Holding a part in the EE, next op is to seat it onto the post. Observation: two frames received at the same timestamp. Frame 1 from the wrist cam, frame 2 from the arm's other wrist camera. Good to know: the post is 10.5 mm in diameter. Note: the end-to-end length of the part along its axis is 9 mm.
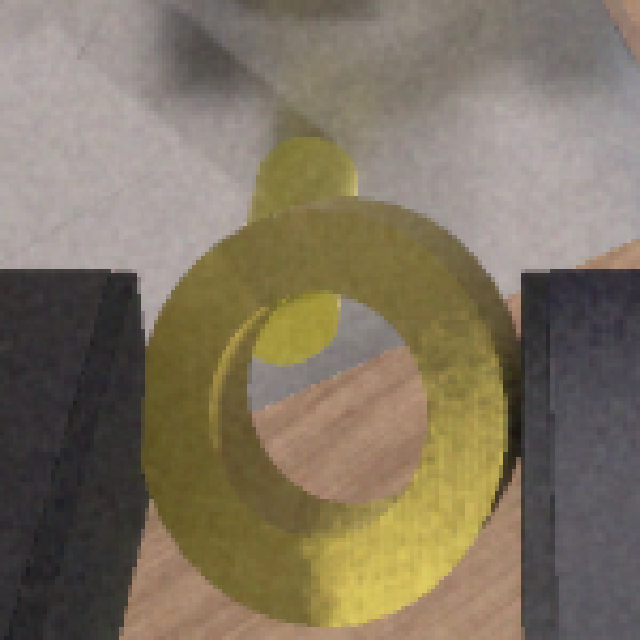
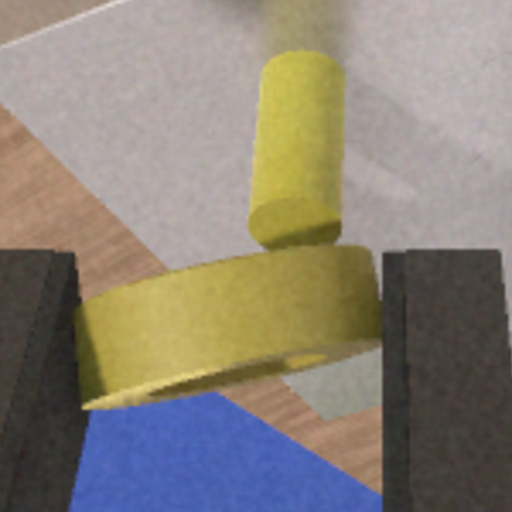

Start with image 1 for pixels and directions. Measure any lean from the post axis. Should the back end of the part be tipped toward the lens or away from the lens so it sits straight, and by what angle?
Away from the lens, 25°
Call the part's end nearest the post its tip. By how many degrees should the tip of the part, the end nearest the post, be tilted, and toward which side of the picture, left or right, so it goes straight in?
16° to the left
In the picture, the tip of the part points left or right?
right
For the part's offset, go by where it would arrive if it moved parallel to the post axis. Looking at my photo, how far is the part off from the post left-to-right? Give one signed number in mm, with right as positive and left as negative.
+7.0 mm
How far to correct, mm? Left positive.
7.0 mm
